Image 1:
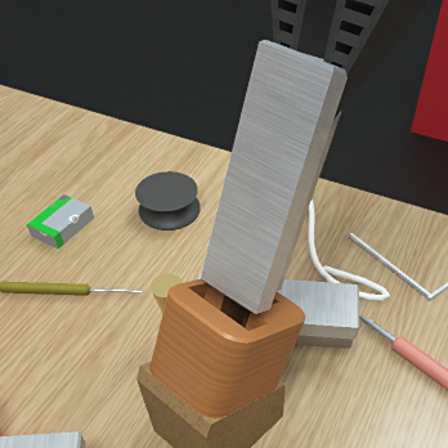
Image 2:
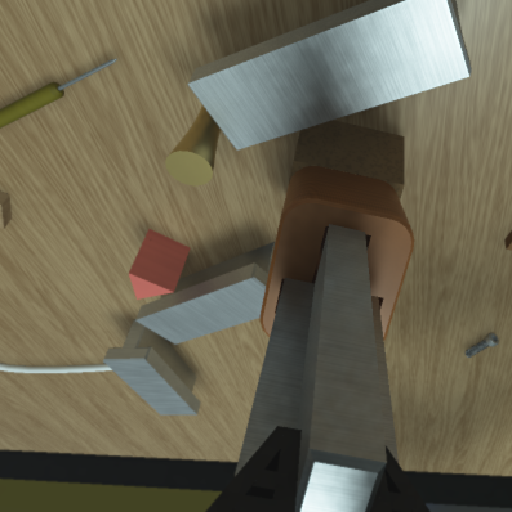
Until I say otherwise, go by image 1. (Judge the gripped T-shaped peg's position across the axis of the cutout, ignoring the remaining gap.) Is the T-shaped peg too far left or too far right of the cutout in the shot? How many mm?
Right, 1 mm

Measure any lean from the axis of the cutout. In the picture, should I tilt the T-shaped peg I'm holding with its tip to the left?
Yes

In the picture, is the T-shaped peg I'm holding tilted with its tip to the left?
No

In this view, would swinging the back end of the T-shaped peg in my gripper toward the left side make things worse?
Yes

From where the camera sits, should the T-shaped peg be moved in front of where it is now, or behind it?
in front

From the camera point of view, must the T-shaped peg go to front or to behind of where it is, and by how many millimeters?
To front, 5 mm

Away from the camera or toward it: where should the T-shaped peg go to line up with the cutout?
Toward it
